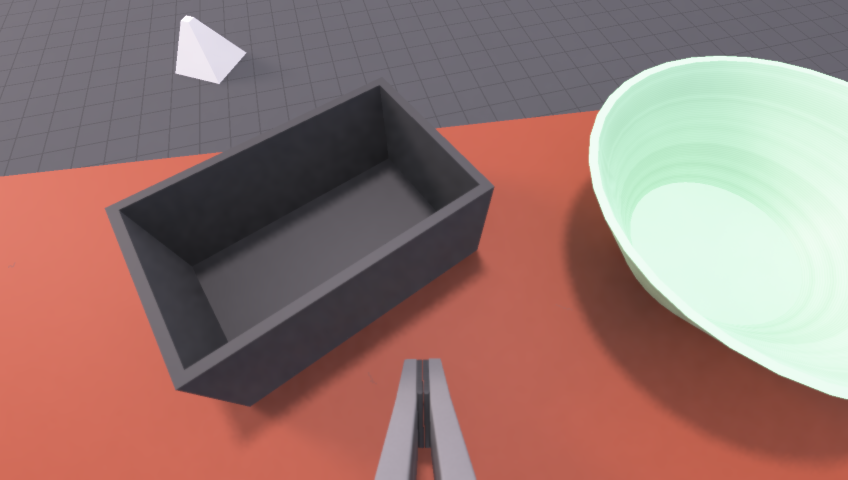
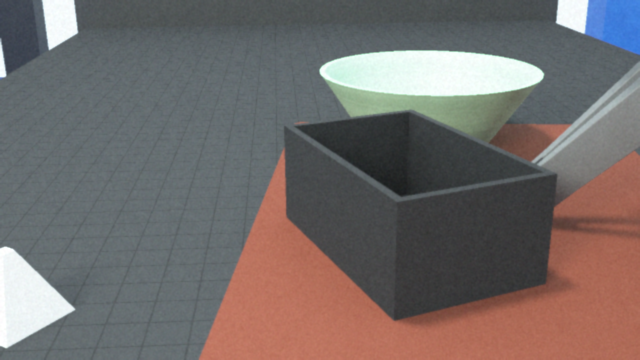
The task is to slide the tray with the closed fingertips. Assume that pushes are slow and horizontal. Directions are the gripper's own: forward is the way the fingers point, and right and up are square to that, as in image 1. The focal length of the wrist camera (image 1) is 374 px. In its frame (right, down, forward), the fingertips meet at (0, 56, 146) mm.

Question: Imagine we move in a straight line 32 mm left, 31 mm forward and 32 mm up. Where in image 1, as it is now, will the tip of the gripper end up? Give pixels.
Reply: (349, 280)

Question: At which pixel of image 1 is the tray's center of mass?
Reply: (323, 238)

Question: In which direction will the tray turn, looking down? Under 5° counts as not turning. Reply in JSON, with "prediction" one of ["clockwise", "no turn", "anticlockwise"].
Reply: {"prediction": "no turn"}
